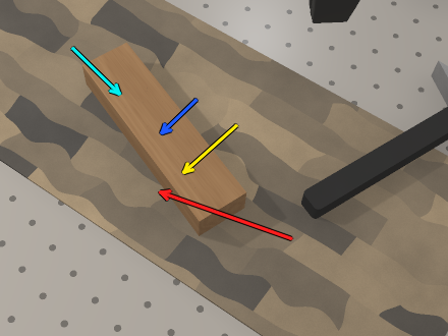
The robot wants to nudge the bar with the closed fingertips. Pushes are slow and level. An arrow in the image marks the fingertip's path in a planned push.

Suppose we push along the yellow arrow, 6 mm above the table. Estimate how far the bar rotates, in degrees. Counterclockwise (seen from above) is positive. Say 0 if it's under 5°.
-23
